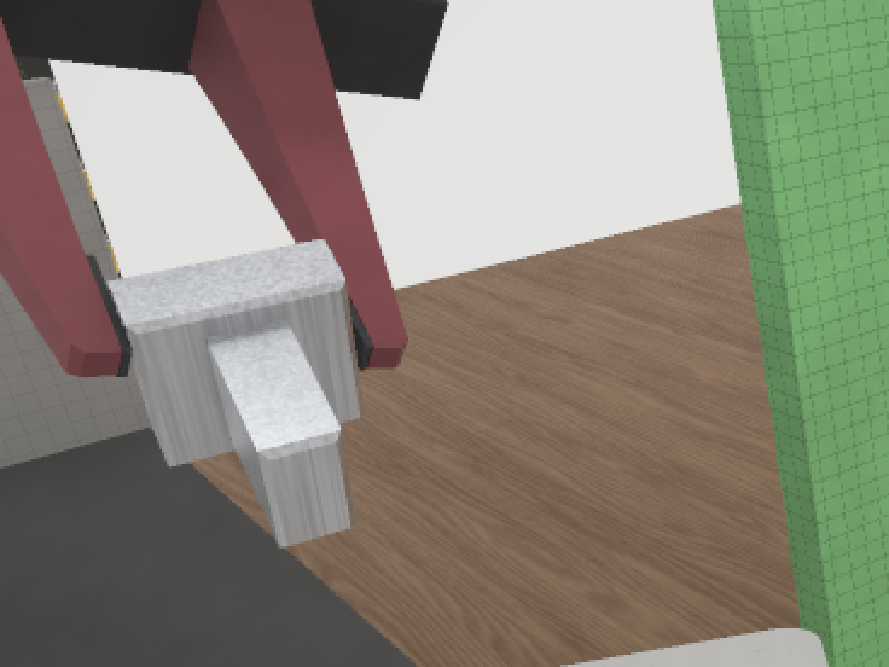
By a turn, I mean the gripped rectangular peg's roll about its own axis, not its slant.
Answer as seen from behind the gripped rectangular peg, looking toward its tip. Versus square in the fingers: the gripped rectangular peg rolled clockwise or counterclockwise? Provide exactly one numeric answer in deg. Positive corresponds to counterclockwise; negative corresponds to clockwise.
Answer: -18
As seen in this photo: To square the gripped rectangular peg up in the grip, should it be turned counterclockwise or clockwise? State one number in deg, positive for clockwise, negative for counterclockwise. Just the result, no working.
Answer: 18
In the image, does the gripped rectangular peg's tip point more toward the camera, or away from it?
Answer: Toward
